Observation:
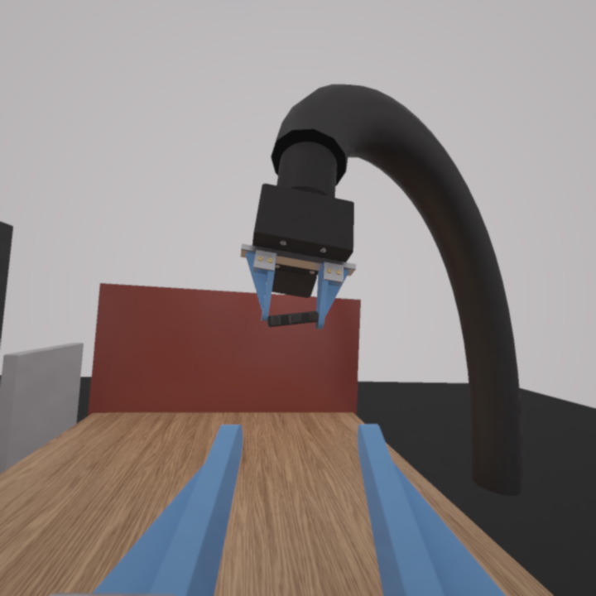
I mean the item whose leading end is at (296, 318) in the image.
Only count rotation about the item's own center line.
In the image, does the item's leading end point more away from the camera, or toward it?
toward
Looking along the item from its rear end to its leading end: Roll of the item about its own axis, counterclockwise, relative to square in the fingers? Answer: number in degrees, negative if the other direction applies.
-14.5
